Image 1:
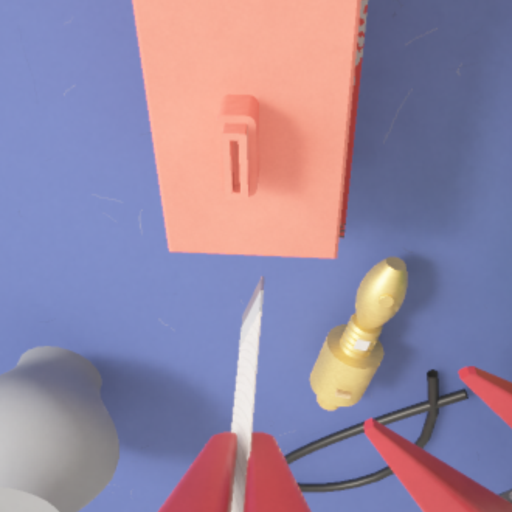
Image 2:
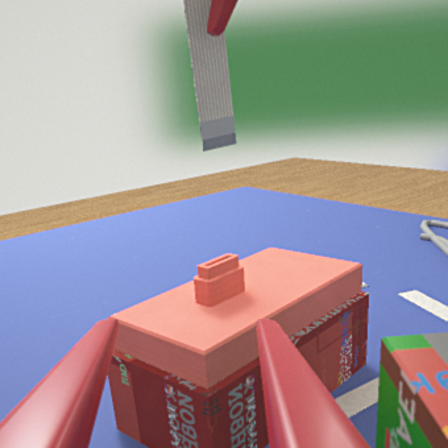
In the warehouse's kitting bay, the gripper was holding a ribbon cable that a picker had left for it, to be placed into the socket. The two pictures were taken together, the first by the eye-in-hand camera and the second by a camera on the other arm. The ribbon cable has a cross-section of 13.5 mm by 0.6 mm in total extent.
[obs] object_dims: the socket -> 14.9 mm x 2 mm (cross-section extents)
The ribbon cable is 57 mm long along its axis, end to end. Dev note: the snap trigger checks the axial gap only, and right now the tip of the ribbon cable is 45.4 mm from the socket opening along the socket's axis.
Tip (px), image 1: (253, 296)
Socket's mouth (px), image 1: (235, 168)
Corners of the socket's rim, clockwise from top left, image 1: (230, 141), (238, 141), (240, 193), (233, 193)
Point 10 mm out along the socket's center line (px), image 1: (231, 190)
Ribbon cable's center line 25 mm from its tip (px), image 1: (244, 388)
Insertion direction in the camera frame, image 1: [0.05, -0.78, 0.62]
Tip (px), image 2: (220, 147)
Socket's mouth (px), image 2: (218, 260)
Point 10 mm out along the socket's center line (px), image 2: (216, 236)
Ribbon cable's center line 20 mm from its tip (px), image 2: (213, 88)
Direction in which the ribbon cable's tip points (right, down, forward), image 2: [0.13, 0.88, 0.45]
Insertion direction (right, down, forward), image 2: [0.07, 0.92, 0.39]
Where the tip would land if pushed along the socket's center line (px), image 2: (228, 265)
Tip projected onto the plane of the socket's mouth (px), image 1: (266, 180)
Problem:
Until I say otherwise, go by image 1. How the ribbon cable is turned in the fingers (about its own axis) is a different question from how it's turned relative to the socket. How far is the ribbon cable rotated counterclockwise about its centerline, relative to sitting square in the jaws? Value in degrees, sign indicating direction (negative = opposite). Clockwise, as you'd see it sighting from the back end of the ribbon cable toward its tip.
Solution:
-21
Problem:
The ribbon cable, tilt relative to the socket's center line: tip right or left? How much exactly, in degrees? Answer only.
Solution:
1° left
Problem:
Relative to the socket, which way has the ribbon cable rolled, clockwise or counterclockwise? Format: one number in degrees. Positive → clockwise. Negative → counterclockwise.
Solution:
+20
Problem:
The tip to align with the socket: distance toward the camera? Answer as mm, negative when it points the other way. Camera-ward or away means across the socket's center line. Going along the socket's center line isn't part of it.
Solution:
+2
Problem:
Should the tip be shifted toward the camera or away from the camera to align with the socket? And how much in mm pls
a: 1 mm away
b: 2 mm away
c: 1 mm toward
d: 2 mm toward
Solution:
d
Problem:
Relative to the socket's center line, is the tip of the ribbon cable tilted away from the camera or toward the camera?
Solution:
Toward
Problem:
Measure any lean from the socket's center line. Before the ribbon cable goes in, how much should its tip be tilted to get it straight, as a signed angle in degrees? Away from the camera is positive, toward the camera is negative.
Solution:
+5°
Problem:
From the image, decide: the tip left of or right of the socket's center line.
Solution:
Right
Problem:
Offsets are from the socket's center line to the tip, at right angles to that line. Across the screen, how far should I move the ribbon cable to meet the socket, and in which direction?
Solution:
8 mm to the left
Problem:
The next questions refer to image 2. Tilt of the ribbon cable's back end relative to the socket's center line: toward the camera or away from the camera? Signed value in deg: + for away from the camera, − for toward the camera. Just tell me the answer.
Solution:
-4
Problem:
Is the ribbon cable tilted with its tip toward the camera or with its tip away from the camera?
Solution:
It's tilted 4° with its tip away from the camera.
